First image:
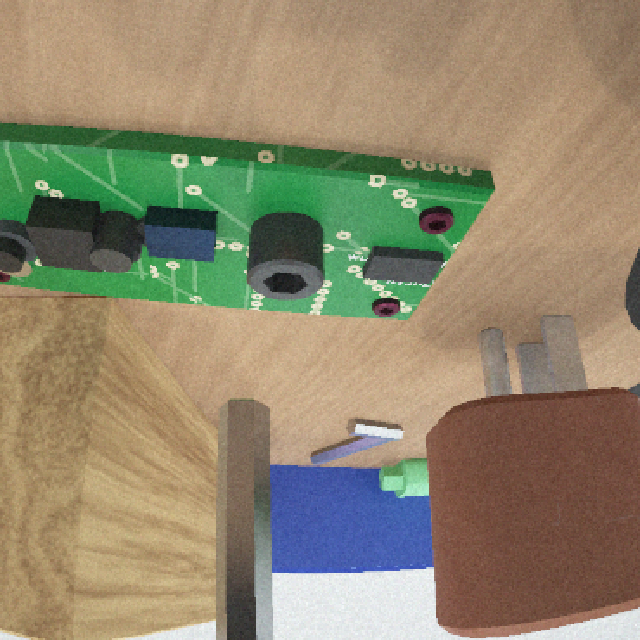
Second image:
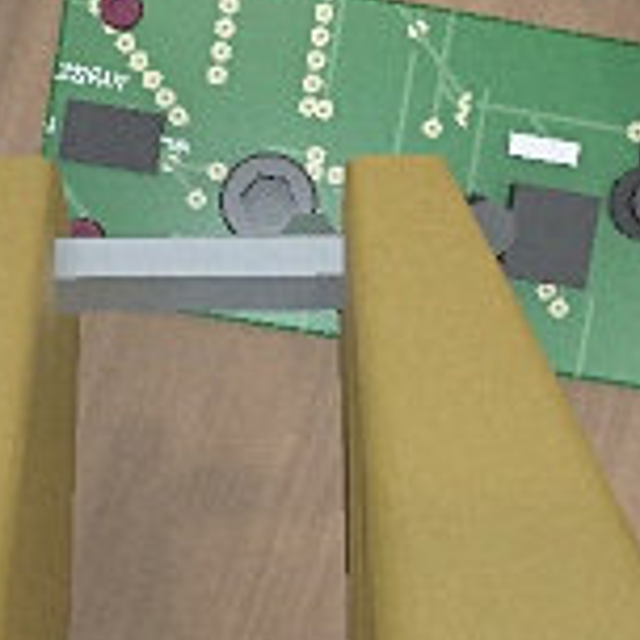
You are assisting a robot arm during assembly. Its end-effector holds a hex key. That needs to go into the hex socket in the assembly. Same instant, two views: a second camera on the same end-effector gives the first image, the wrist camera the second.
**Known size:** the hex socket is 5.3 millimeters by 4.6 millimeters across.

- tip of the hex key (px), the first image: [244, 405]
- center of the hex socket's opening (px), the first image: [285, 283]
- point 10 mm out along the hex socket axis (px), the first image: [283, 365]
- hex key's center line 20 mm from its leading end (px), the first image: [244, 615]
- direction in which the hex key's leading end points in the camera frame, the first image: [-0.05, -0.79, 0.62]
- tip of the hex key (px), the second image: [310, 238]
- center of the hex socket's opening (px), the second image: [268, 201]
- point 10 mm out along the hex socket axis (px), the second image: [267, 196]
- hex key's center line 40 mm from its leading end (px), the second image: [300, 272]
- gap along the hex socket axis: 16 mm
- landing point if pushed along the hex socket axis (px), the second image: [307, 240]
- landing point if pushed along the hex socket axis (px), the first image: [251, 267]
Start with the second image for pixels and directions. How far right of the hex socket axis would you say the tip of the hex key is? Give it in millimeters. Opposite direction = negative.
4
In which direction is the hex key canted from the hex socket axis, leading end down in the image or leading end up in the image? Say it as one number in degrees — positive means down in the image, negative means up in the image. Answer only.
-3.6
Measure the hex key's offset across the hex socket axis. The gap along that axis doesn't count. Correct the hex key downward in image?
No
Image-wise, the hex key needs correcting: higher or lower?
Higher
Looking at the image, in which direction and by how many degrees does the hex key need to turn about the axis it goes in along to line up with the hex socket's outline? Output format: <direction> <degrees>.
clockwise 10.2
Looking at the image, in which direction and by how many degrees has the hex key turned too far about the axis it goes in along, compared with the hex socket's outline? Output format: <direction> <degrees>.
counterclockwise 10.2
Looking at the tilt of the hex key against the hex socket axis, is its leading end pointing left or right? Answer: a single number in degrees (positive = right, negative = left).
1.9
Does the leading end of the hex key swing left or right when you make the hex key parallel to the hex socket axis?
left
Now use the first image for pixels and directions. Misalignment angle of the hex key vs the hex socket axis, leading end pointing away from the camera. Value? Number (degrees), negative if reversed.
3.8
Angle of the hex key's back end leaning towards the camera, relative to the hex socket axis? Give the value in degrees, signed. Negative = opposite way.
3.8
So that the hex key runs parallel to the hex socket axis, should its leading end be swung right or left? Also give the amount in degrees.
right, 1.5°
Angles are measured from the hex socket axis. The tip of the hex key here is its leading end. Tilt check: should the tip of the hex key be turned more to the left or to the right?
right
